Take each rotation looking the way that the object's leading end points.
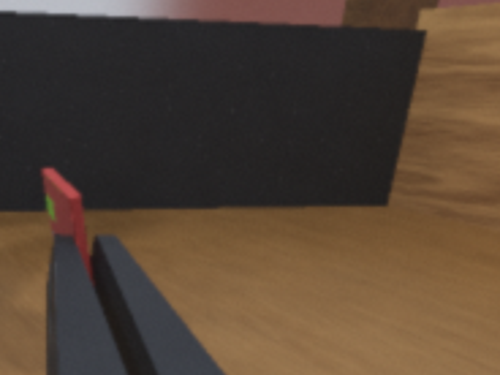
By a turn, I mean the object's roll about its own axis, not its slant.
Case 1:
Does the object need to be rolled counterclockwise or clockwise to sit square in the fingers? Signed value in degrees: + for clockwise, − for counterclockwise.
14

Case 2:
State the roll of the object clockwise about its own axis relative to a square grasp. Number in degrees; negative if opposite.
-14
